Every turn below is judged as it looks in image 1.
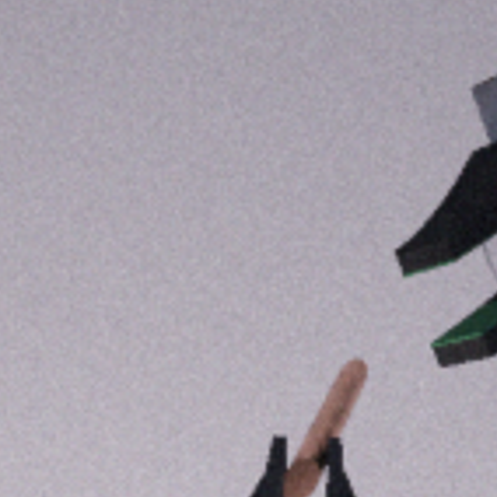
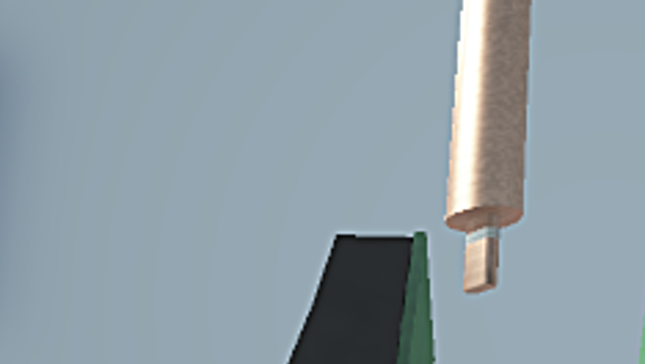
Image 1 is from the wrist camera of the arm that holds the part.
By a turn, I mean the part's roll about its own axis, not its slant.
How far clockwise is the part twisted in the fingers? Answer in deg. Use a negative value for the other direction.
28
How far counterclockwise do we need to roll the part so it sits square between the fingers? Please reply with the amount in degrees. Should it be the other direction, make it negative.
28
